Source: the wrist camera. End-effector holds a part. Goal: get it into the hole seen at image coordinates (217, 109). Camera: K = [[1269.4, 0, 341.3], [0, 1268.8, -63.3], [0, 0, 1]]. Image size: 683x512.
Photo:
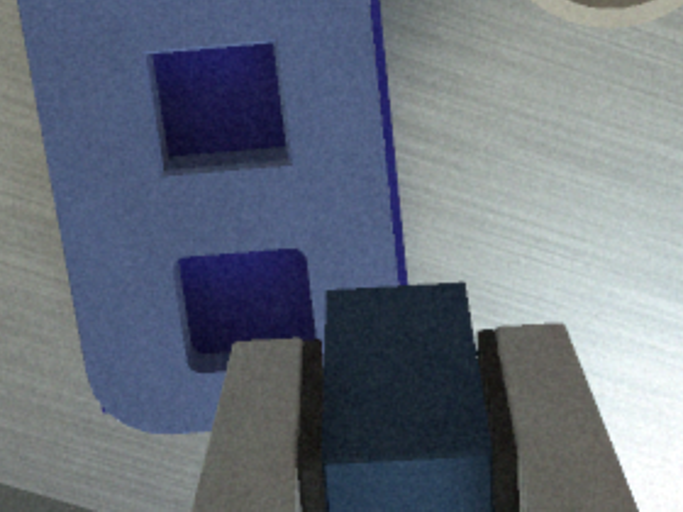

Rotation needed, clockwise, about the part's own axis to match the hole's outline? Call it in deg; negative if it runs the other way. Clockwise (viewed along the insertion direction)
-2
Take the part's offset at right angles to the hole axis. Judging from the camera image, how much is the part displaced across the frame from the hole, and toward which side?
27 mm toward the right
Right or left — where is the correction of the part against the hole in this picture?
Left
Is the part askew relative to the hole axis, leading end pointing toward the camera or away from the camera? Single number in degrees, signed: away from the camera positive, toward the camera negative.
-1
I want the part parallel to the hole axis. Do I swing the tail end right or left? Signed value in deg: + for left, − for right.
1
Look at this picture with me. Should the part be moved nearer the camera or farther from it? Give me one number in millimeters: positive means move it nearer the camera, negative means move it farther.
+11 mm
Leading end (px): [399, 343]
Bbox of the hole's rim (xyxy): [145, 44, 287, 172]
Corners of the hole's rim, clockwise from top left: [145, 56], [273, 44], [287, 161], [163, 172]
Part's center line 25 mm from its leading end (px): [408, 488]
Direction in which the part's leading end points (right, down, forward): [0.00, -0.30, 0.96]
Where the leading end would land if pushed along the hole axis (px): [391, 189]
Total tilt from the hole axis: 1 degree
